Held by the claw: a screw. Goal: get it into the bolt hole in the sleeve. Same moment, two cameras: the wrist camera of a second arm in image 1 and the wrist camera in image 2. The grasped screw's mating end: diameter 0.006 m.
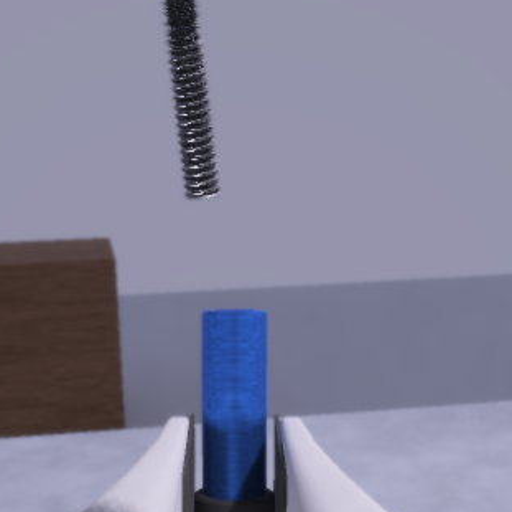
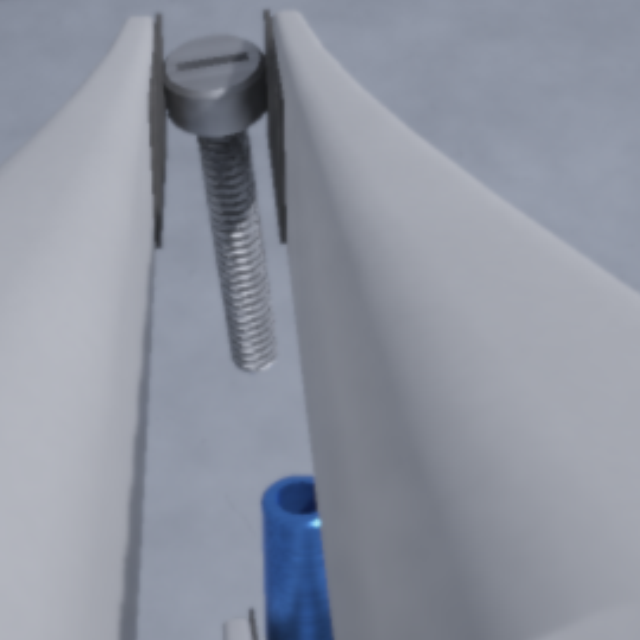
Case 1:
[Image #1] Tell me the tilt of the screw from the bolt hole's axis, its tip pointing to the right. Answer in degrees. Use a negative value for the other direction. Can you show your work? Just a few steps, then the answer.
Tip at (203, 196)
20 mm back along its center line: (187, 63)
If it were straight, that would be at (203, 64)
The difference has a component of 15.0 px to the left
At about 6.59 px/mm, that's 15.0 / 6.59 = 2.3 mm
Its rear end leans asin(2.3 / 20) = 7° that way, so its tip points to the right
Answer: 7
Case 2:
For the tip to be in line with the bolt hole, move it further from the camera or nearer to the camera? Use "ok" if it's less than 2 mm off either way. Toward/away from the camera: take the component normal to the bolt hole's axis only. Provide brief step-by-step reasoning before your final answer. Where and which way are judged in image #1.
Image #1: tip at (203, 196), bolt hole at (234, 310)
Image #2: tip at (255, 356), bolt hole at (302, 498)
Let g be the gap along the axis, d the offset away from image #1's camera, and s the offset to the right in image #1
s ≈ -4.8 mm
In image #1 it looks 17.8 mm out along the axis: 1.0 g + 0.05 d = 17.8
In image #2 it looks 16.6 mm out along the axis: 0.81 g + 0.58 d + 0.09 s = 16.6
Solving: g = 17.6 mm, d = 4.8 mm
Answer: Nearer
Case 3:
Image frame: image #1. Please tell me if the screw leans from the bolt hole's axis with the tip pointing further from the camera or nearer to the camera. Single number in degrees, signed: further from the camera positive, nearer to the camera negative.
16
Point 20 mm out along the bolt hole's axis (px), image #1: (234, 178)
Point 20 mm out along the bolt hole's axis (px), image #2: (299, 355)
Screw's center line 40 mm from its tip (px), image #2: (218, 101)
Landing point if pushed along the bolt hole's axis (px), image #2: (258, 478)
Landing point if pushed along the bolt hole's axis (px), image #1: (204, 309)
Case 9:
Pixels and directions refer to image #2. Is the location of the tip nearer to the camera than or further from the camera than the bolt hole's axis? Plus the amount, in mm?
Further, 4.2 mm
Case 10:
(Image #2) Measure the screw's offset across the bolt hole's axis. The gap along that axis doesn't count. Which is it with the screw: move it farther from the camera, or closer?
Move it closer to the camera, 4.2 mm.
